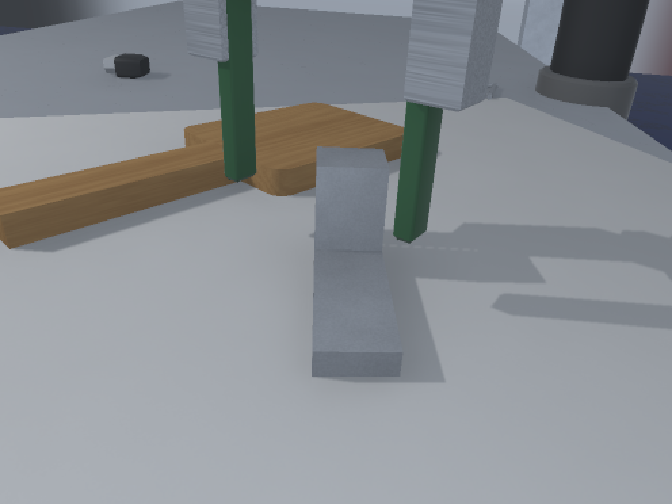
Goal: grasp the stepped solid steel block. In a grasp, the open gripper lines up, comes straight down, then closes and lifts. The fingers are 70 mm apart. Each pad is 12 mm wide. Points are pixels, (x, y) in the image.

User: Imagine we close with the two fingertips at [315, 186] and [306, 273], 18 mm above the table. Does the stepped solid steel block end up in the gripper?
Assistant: Yes
